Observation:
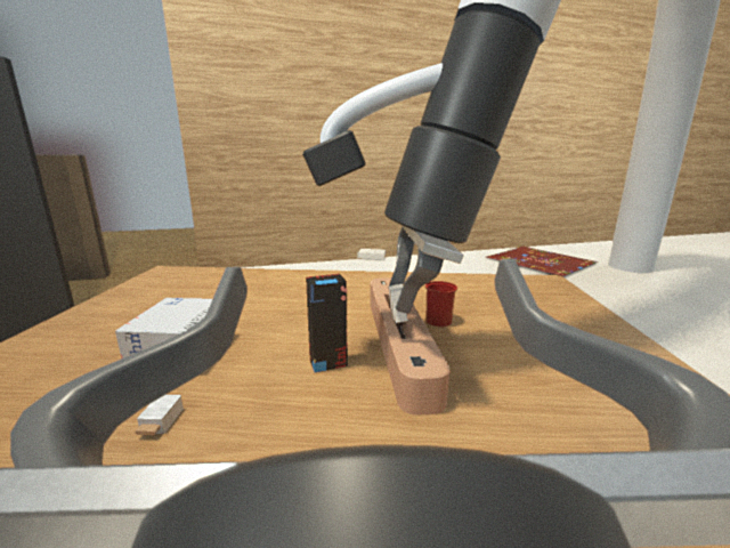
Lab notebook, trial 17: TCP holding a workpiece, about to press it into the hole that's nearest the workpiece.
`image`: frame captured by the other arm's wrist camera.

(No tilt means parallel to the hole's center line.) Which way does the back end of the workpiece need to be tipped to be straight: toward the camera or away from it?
The back end needs to be tipped toward the camera.
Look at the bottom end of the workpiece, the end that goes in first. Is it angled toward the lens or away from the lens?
toward
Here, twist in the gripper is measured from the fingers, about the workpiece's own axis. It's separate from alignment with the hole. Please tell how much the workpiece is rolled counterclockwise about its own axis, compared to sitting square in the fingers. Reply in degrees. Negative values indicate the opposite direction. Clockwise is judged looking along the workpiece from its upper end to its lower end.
0
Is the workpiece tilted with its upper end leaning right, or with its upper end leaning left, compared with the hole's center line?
Left
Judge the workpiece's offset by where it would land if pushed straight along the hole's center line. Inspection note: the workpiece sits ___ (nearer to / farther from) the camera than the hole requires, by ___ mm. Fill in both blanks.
Nearer to, 8 mm
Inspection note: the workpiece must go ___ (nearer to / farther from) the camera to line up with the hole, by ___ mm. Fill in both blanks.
Farther from, 8 mm
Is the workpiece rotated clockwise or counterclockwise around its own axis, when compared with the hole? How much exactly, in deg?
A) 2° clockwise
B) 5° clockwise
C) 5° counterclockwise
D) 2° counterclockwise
B
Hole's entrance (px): (402, 326)
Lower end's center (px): (399, 319)
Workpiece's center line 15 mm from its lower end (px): (396, 299)
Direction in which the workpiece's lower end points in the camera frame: [0.16, 0.99, -0.03]
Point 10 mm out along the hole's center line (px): (402, 314)
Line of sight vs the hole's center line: 64°
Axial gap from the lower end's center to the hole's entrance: 10 mm
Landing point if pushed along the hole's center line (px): (399, 331)
